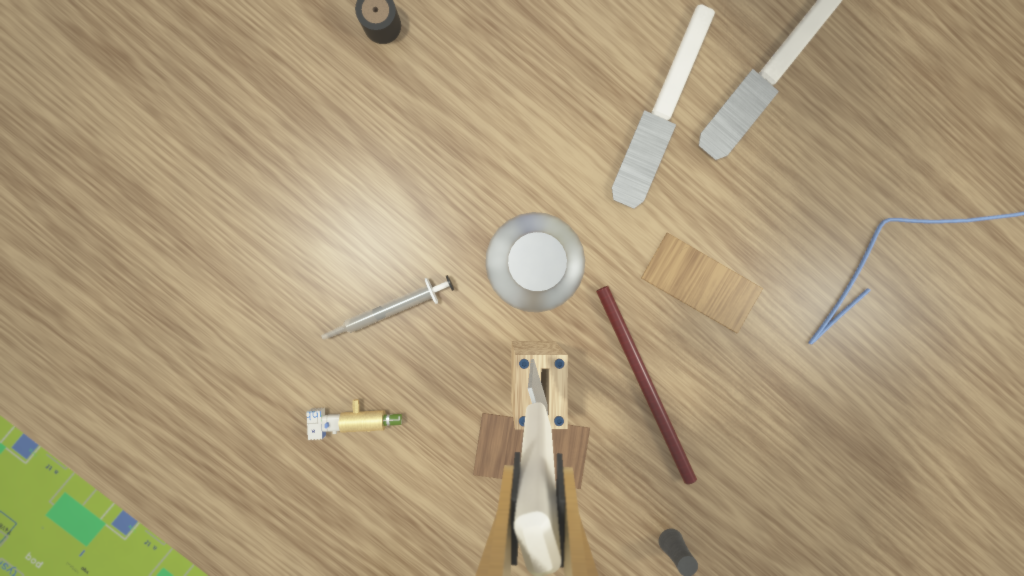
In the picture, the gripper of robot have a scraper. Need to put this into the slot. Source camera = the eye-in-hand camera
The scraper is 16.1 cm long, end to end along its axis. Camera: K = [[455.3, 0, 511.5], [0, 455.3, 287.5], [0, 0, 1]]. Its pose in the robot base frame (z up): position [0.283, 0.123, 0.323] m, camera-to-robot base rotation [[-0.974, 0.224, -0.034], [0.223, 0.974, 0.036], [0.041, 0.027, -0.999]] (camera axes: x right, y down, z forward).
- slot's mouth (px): [545, 391]
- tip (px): [539, 378]
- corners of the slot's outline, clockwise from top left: [541, 368], [549, 368], [548, 415], [540, 415]
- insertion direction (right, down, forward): [-0.04, -0.03, 1.00]
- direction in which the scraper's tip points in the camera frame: [0.06, -0.04, 1.00]
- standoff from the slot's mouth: 29.1 mm
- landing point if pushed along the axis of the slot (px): [534, 368]
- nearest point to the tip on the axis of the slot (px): [550, 404]
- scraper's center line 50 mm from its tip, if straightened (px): [549, 403]
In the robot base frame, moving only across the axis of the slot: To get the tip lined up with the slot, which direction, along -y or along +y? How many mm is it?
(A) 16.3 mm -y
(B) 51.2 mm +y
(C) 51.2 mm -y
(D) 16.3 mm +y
D
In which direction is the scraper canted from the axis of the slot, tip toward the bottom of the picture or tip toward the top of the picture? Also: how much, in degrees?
up, 0.5°
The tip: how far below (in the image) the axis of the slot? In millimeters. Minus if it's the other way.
-15.2
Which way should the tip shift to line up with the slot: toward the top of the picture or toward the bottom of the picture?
down
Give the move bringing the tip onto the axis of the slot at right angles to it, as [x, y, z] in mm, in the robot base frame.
[-3.3, 16.3, 0.0]
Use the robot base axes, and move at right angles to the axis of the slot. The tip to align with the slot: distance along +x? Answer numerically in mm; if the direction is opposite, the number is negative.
-3.3
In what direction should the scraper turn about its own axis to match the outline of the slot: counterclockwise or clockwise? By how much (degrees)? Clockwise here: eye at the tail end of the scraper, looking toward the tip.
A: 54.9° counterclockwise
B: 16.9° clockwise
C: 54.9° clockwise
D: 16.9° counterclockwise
B
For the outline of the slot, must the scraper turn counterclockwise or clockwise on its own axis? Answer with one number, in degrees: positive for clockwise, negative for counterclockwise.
16.9
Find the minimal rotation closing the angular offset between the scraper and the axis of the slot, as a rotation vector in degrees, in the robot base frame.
[-1, -6, 0]
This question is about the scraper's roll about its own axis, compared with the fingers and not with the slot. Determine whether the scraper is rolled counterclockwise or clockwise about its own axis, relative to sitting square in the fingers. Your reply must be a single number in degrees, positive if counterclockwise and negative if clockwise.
16.9
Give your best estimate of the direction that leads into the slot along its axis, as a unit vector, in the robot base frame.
[0.00, 0.00, -1.00]
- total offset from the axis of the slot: 16.6 mm
